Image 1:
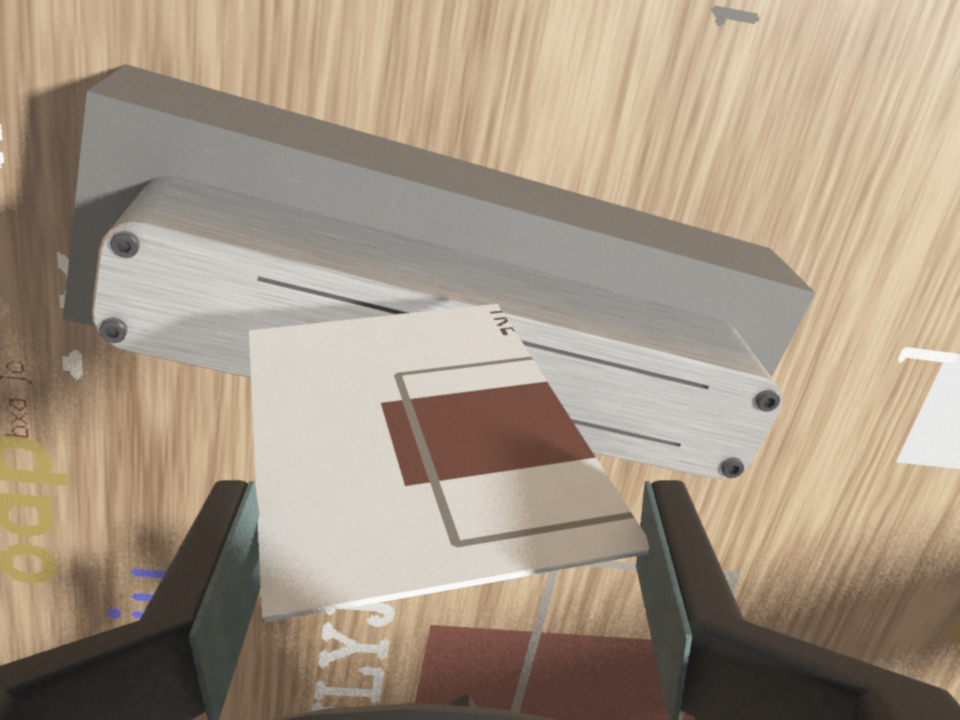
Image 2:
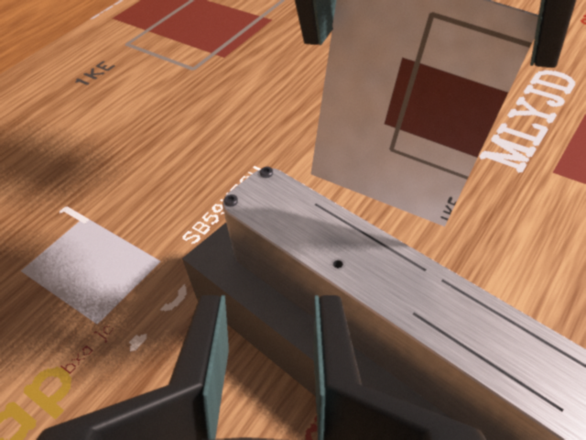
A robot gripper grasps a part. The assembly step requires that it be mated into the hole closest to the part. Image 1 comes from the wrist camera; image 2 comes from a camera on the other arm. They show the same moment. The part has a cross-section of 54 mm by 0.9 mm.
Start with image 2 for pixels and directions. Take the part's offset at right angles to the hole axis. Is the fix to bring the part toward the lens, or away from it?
Toward the lens, 4.1 mm.
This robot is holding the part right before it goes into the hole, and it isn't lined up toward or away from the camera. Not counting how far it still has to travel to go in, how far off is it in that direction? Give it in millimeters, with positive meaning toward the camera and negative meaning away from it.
-4.1 mm
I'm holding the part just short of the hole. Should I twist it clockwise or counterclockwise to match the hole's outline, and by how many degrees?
Clockwise, 18 degrees.
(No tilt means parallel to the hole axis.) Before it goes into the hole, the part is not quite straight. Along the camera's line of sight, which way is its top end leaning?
Toward the camera
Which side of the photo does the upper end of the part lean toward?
The right.
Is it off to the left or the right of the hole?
right
